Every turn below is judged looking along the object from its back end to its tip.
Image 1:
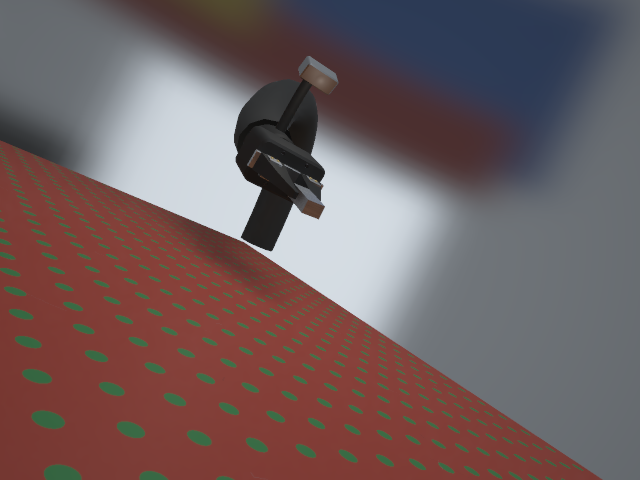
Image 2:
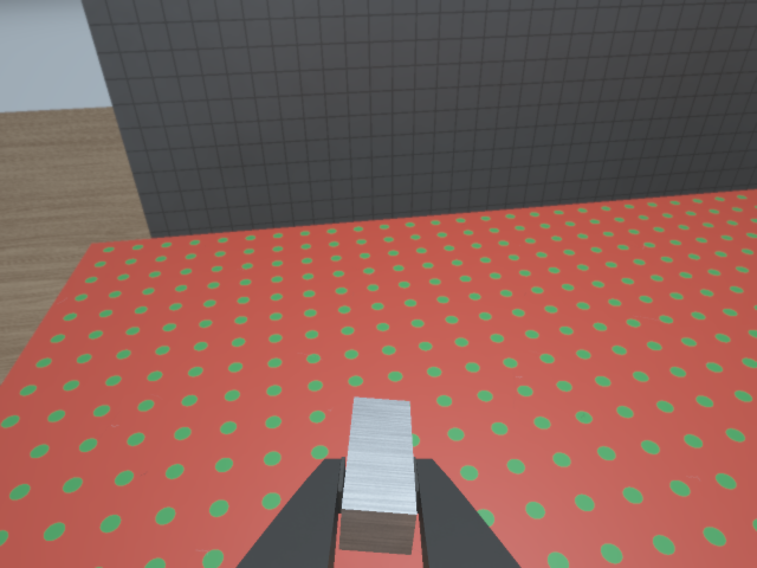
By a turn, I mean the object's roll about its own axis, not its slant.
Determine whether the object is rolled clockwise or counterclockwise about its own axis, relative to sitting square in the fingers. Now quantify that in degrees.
Clockwise, 4.5 degrees
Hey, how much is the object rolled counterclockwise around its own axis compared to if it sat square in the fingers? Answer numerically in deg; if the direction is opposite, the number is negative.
-4.5
